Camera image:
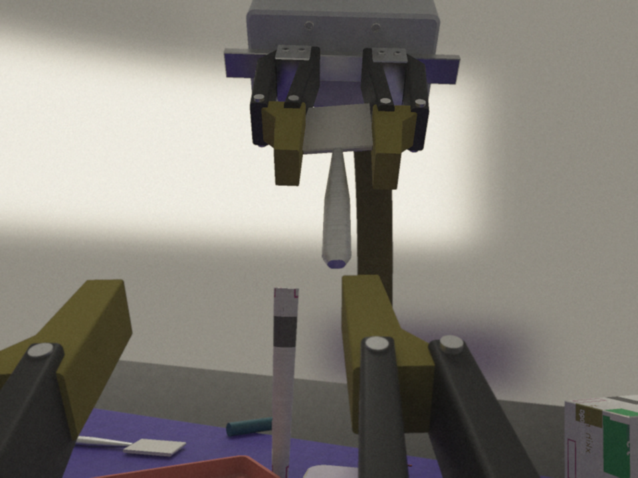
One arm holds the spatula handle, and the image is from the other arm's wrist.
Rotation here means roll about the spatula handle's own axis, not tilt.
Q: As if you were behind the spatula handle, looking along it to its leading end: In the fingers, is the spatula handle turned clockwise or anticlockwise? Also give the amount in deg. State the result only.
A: 6 degrees clockwise
